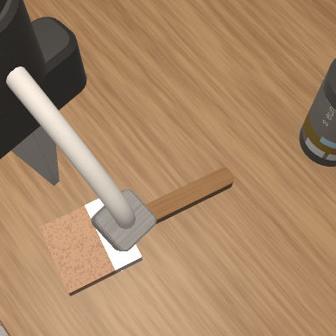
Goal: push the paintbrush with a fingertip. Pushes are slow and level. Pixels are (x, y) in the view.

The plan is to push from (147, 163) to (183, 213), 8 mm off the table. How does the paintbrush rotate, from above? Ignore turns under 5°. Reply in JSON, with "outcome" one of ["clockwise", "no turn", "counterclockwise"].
{"outcome": "clockwise"}
